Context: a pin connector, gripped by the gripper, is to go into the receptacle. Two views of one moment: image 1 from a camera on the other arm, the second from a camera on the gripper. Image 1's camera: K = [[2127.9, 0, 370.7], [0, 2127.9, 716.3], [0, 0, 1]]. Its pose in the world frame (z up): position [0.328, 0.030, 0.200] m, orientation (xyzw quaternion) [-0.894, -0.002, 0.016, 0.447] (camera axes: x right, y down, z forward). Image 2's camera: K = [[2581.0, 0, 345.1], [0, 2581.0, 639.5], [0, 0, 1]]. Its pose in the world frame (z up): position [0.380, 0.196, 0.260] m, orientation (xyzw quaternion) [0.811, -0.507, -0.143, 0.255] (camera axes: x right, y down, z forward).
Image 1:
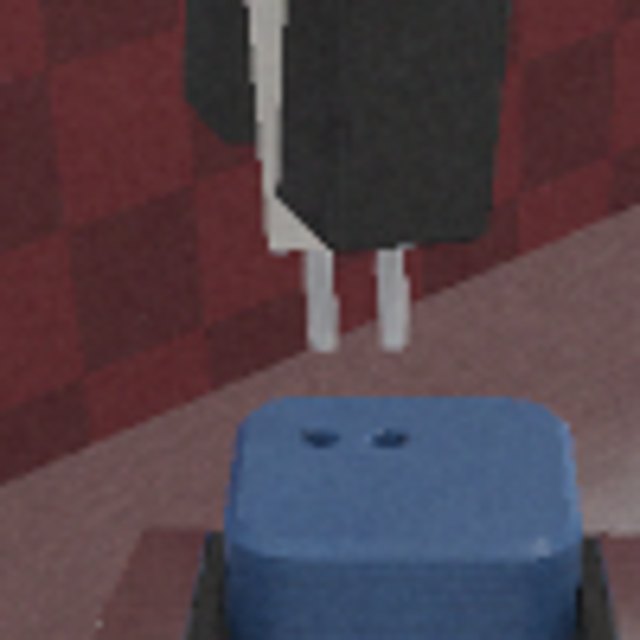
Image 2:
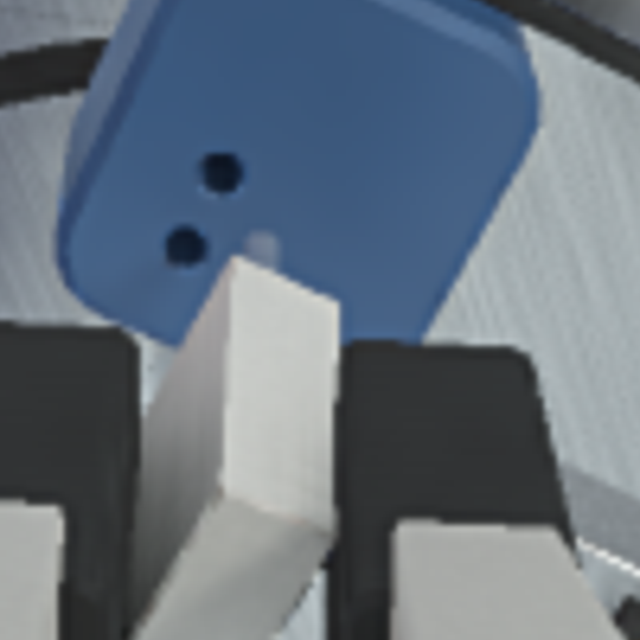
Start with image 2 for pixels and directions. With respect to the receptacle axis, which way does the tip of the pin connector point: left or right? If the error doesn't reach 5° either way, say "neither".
neither
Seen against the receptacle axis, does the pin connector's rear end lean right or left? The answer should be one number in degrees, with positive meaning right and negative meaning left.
-1
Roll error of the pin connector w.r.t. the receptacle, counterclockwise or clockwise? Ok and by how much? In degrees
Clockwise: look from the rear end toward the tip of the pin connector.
2° clockwise
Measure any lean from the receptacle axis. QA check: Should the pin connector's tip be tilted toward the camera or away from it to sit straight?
The tip should be tilted 3° away from the camera.
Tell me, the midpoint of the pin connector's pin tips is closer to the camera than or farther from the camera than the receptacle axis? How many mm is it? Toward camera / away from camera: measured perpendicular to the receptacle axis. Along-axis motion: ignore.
0.5 mm farther
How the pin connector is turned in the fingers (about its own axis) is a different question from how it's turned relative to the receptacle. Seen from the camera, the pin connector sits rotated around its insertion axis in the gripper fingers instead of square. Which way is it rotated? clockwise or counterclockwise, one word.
clockwise
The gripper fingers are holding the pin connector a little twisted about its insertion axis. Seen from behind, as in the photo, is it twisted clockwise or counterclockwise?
Clockwise
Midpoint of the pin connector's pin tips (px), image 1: (358, 344)
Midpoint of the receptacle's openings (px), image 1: (354, 437)
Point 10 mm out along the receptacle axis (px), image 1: (353, 316)
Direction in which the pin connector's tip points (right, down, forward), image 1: [0.05, 0.80, 0.60]
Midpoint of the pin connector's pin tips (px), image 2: (240, 285)
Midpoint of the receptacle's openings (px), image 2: (203, 212)
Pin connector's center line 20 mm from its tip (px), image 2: (232, 473)
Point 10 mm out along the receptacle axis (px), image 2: (201, 285)
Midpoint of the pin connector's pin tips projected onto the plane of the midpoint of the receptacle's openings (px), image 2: (240, 221)
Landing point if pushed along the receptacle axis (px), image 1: (358, 451)
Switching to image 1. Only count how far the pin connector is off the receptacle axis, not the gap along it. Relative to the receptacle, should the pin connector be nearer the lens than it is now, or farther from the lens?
Farther
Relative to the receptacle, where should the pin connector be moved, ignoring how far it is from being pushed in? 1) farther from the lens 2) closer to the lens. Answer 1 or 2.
1
